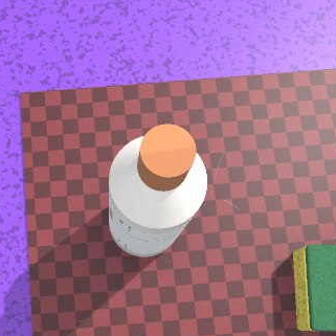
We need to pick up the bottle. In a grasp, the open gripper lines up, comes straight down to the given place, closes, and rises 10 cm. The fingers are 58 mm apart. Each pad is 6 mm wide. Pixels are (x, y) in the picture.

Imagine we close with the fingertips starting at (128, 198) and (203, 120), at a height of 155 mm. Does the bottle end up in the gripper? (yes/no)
yes
